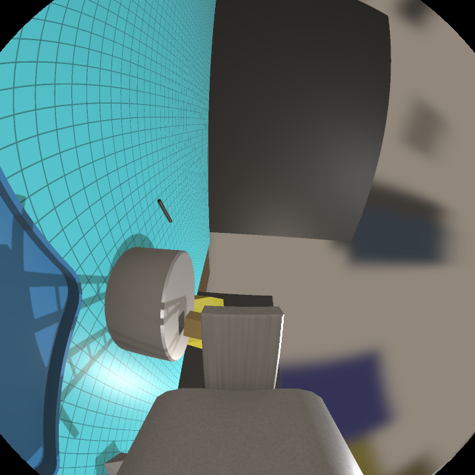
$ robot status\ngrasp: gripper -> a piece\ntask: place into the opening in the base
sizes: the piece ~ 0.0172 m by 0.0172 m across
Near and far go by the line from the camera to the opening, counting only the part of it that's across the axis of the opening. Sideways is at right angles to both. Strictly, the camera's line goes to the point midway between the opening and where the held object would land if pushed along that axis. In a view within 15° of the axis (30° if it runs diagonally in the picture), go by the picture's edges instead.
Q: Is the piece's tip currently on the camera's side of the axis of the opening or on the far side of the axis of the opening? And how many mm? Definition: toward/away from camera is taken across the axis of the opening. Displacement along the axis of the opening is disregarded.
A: Hard to tell from this view: probably between 12.0 mm to the camera's side and 3.0 mm to the far side. A closer look or another angle would help.
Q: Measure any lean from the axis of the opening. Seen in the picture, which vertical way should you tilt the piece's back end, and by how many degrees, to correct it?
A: Up, 5.9°
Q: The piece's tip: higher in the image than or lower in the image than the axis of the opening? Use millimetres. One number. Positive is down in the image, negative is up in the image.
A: -0.4
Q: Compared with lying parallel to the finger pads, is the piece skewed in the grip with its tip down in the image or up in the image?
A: up
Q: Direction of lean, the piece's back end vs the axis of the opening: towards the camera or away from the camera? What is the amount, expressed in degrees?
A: away, 3.0 deg
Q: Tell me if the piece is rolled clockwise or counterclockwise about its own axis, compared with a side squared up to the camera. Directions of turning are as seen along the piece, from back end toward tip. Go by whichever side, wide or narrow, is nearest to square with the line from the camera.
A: counterclockwise
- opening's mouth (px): x=181, y=322
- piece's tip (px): x=186, y=322
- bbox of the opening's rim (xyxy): [178, 309, 184, 335]
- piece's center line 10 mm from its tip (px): x=198, y=325
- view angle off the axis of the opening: 75.2 deg
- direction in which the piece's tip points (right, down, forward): [-0.98, -0.17, 0.00]
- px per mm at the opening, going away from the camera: 0.3
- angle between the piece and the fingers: 90.2 deg
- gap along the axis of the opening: 5.1 mm
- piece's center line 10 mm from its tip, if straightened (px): x=198, y=324
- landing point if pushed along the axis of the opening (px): x=181, y=322
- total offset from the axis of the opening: 2.4 mm
